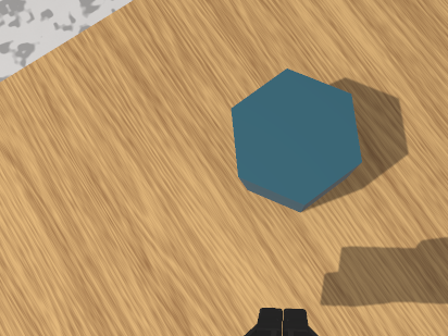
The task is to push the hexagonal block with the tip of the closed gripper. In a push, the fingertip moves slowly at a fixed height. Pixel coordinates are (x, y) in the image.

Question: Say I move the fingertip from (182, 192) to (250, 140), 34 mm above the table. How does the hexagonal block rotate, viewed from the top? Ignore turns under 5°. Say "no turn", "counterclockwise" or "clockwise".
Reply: clockwise
